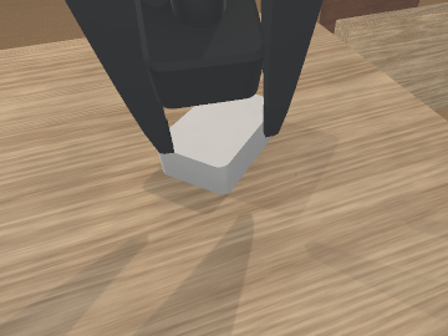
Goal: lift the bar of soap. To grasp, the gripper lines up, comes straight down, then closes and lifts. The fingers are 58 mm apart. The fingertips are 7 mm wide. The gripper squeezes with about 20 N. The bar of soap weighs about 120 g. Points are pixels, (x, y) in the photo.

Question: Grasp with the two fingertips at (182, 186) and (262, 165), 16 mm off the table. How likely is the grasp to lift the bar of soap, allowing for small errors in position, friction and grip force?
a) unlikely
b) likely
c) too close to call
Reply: a
